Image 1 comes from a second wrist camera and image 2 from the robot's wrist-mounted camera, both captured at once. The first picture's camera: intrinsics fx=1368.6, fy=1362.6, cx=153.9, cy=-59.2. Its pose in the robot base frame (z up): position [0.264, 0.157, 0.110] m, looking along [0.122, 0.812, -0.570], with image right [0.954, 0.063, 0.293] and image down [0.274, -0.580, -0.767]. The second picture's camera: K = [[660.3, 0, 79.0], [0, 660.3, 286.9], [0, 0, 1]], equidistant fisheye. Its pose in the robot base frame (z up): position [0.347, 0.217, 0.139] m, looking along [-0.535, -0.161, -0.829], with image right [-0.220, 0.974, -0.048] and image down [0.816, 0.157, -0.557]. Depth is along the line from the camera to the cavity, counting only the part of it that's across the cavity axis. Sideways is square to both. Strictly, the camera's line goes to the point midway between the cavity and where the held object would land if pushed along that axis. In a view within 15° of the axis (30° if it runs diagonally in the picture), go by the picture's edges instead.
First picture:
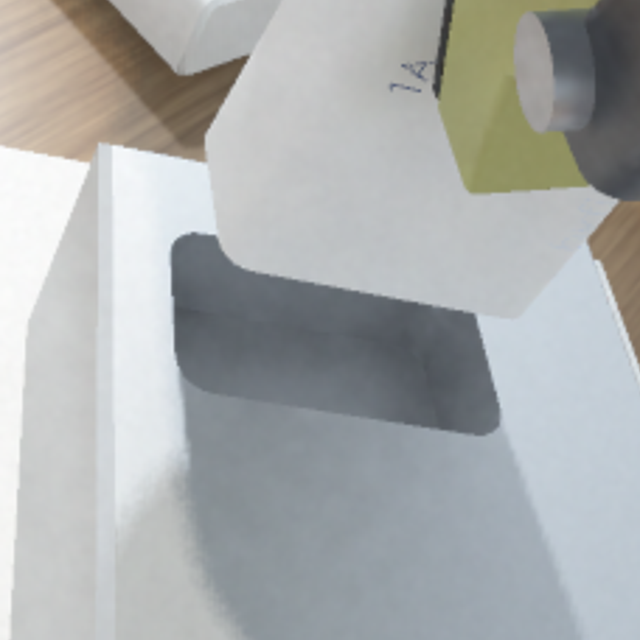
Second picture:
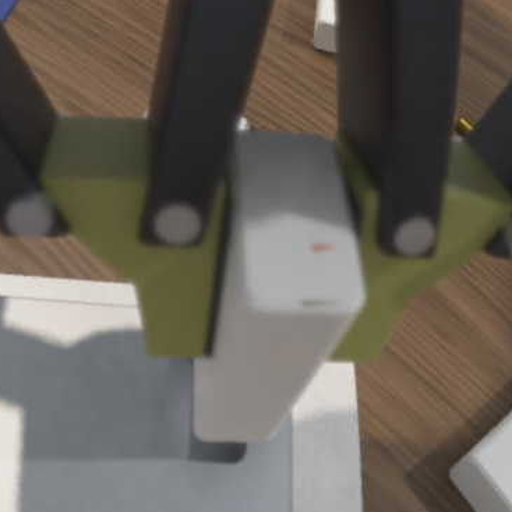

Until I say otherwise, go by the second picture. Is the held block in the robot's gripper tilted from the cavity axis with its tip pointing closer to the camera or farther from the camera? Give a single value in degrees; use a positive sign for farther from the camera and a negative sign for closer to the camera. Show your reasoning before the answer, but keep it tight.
If it were straight, the held block would be seen about 28° from end-on
It's seen about 24° from end-on
Its top leans 28 - 24 = 4° closer to the camera, so its tip points farther from the camera
So: 4
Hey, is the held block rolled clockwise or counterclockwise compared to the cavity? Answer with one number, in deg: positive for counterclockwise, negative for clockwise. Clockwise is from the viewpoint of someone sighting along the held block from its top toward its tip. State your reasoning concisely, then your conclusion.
Across its tip, its midline runs from [198, 373] to [266, 374]
Matched to the cavity, that would run from [198, 371] to [266, 376]
So it's rolled about 3° counterclockwise
So: 3
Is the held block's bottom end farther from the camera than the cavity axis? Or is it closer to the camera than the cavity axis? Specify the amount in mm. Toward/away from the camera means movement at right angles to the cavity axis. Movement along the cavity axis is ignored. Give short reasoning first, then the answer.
The second picture: tip at [232, 374], cavity at [207, 395]
The first picture: tip at [359, 227], cavity at [333, 330]
Let g be the gap along the axis, d the offset away from the second picture's camera, and s the offset to the right in the second picture
s ≈ 3.0 mm
In the second picture it looks 4.5 mm out along the axis: 0.43 g + 0.9 d - 0.03 s = 4.5
In the first picture it looks 7.1 mm out along the axis: 0.7 g - 0.21 d + 0.68 s = 7.1
Solving: g = 7.7 mm, d = 1.4 mm
So: 1.4 mm farther
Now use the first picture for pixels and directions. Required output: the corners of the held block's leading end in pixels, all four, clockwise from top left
[208, 138], [472, 195], [514, 319], [227, 265]
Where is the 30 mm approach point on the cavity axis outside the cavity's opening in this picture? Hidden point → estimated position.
[513, 35]
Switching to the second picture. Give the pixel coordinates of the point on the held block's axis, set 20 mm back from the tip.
[254, 319]
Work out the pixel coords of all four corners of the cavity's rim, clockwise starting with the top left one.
[171, 330], [247, 336], [246, 464], [162, 458]
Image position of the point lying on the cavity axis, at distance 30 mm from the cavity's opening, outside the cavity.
[233, 303]
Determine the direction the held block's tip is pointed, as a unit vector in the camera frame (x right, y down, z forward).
[0.06, 0.50, 0.87]
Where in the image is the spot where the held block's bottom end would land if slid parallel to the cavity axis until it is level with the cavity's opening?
[226, 393]
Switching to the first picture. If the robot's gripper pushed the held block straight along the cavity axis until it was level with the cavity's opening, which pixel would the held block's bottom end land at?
[320, 293]
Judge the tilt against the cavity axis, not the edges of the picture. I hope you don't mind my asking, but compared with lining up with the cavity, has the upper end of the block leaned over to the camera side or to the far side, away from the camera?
Far side
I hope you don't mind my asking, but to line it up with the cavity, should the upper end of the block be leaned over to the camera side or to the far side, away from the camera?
Camera side
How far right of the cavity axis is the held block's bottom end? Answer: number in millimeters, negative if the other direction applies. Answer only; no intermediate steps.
-2.2
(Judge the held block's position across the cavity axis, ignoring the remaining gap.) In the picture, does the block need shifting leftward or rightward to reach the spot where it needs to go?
It needs shifting rightward.
